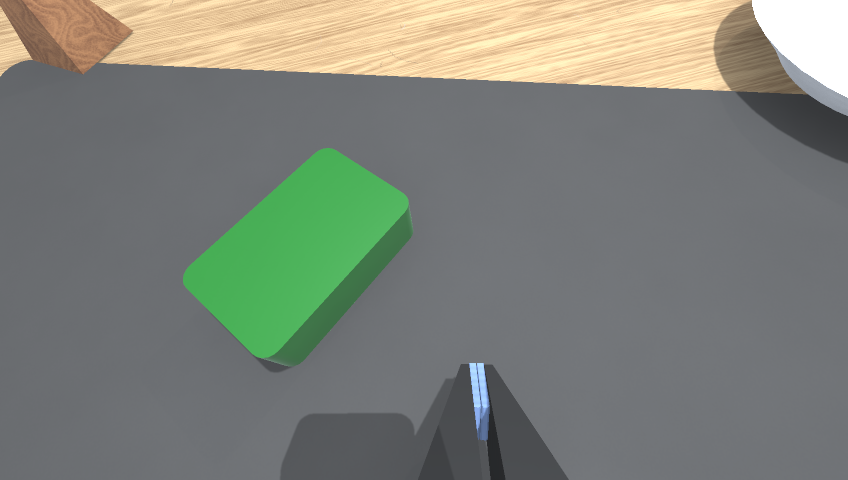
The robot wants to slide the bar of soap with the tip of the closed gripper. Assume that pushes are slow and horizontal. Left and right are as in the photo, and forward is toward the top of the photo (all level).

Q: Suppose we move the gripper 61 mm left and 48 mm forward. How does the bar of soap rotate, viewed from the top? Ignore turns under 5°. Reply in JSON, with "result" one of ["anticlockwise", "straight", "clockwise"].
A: {"result": "straight"}

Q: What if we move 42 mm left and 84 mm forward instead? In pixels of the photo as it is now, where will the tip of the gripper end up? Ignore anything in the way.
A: (368, 176)
